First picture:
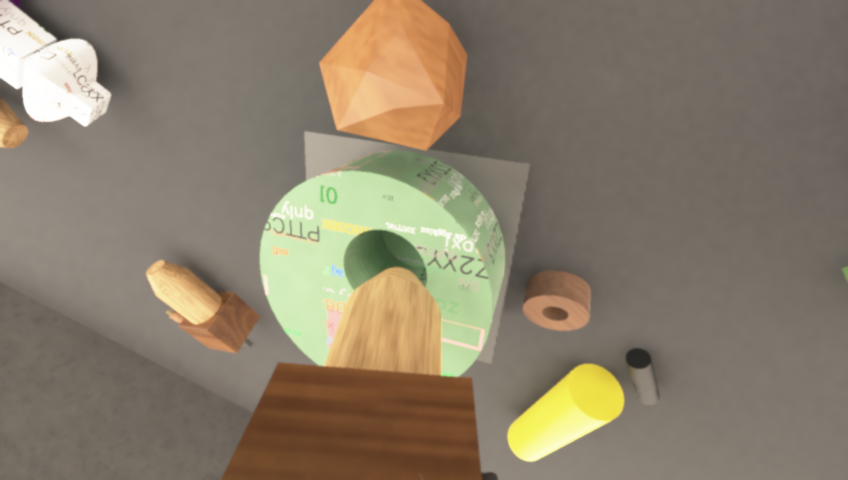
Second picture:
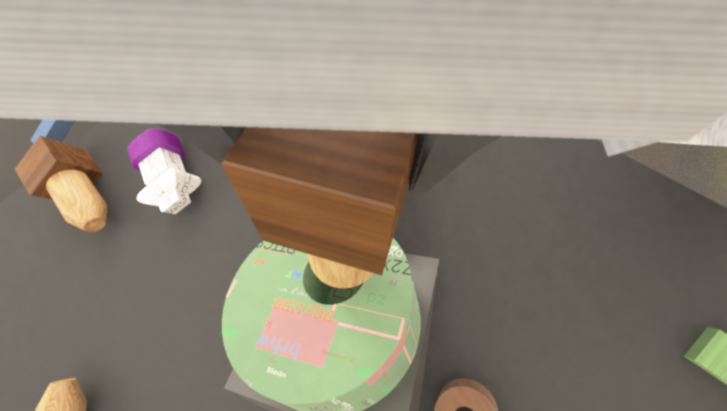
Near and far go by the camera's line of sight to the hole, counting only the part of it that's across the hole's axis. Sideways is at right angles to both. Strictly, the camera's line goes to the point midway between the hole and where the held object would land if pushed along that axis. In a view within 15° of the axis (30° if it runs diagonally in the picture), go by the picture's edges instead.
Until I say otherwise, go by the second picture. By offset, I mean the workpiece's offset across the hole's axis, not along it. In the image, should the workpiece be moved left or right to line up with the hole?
Left

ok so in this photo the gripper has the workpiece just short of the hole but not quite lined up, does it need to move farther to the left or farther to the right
farther to the left

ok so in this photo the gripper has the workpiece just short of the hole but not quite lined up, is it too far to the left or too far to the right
too far to the right

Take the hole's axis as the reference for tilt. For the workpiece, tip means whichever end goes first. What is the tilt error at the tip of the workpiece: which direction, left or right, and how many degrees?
Left, 8°

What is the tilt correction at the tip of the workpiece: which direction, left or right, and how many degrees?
Right, 8°

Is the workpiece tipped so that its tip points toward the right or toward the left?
Its tip points toward the left.

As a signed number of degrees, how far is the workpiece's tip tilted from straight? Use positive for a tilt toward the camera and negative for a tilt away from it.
-13°

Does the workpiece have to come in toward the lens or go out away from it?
out

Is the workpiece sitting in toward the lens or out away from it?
in
